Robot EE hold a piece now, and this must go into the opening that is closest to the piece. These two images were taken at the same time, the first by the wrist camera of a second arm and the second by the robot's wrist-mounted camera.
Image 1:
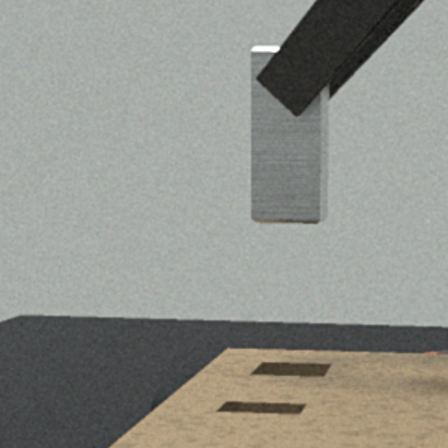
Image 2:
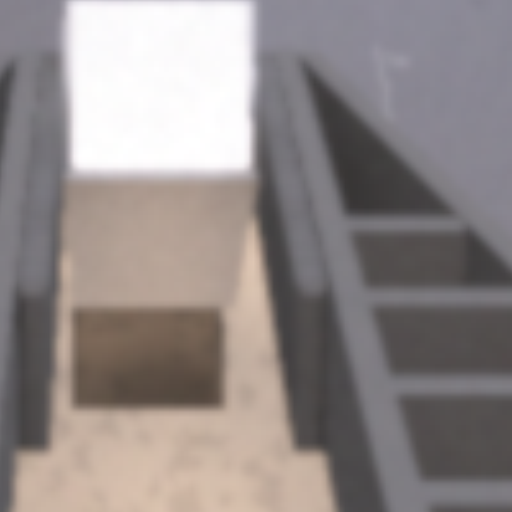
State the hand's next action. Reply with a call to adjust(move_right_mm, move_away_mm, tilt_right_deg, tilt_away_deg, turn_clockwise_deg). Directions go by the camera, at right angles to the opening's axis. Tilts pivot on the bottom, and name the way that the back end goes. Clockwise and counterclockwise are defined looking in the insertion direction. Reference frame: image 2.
adjust(0.0, -0.4, 0, 0, 0)
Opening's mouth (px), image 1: [292, 369]
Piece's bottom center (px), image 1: [290, 221]
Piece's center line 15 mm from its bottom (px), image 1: [290, 137]
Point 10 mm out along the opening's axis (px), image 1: [292, 315]
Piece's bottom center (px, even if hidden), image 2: [152, 231]
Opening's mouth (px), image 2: [147, 331]
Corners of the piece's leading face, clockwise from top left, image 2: [82, 162], [221, 162], [225, 302], [80, 302]
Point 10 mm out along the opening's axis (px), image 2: [149, 299]
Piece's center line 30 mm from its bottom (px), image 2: [160, 84]
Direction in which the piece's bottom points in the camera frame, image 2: [0.00, 0.52, 0.86]
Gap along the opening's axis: 27.3 mm
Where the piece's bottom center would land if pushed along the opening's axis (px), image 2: [147, 327]
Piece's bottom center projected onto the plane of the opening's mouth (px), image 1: [290, 369]

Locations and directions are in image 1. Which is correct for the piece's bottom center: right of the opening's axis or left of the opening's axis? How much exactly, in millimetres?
Left, 0.4 mm

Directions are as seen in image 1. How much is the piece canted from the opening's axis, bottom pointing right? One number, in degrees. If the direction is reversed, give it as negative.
0
